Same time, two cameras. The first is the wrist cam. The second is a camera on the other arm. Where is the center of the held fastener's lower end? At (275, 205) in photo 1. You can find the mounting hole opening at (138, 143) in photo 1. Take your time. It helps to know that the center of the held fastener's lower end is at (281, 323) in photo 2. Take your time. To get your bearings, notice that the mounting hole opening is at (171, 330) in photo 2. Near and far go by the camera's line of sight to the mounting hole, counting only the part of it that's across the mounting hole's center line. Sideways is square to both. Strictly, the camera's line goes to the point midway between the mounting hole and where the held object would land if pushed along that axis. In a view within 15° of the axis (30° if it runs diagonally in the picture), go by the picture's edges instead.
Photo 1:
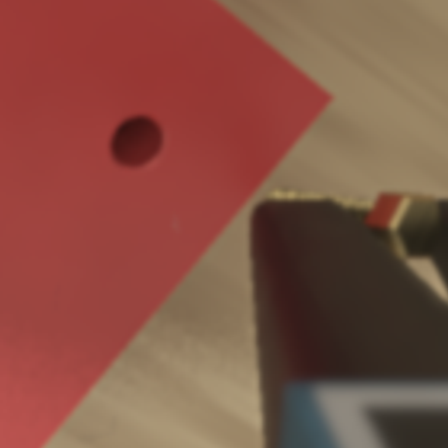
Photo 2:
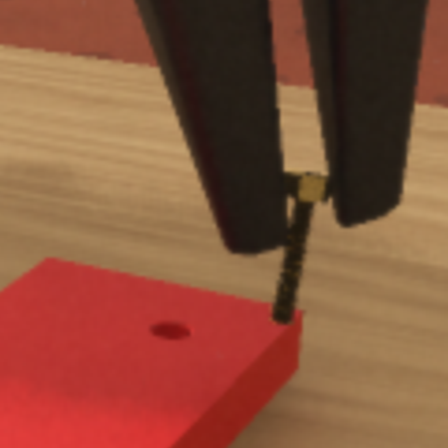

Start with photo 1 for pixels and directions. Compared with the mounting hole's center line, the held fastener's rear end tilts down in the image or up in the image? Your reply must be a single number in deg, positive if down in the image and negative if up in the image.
-20

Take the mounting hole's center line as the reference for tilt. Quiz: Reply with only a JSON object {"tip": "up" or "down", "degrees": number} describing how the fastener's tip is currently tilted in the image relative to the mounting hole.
{"tip": "down", "degrees": 20}

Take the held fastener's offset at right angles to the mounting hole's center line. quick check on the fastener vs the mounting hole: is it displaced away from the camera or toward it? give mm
away from the camera, 12 mm

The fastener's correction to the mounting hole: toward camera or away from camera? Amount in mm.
Toward camera, 12 mm.

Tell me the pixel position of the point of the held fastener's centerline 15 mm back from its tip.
(404, 225)

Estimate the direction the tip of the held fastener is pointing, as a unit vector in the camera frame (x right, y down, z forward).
[-0.41, -0.03, 0.91]

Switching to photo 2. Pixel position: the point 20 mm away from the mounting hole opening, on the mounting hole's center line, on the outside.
(179, 158)

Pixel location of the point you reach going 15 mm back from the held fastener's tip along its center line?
(307, 187)

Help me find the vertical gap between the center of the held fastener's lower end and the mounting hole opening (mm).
2 mm

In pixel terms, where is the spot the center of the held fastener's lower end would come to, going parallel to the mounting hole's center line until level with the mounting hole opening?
(279, 342)

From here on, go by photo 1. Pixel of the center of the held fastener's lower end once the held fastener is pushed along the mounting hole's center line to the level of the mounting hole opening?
(263, 194)

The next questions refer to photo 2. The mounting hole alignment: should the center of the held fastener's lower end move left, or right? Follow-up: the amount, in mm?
Left, 13 mm

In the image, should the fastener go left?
Yes
